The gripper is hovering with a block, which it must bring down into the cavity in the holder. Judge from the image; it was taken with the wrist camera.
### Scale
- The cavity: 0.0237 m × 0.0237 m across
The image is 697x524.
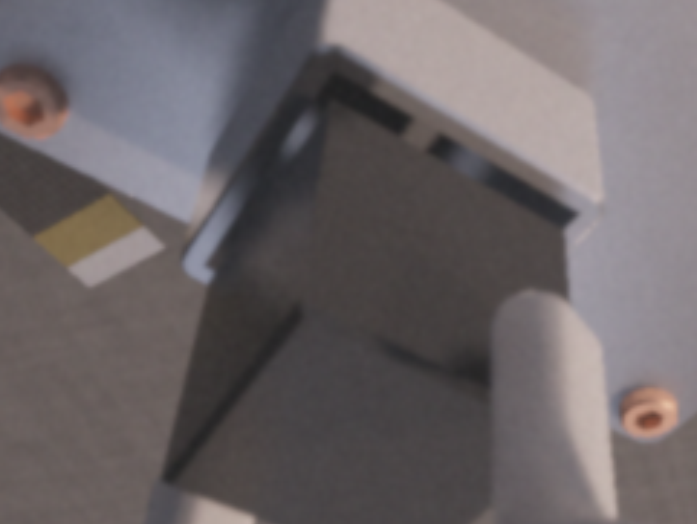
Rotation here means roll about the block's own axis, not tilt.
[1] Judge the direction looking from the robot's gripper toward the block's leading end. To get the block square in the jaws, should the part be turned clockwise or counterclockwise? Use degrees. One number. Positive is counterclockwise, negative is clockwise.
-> -21
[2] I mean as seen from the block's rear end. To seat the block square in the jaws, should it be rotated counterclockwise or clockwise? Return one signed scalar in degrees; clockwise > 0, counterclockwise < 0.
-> 21
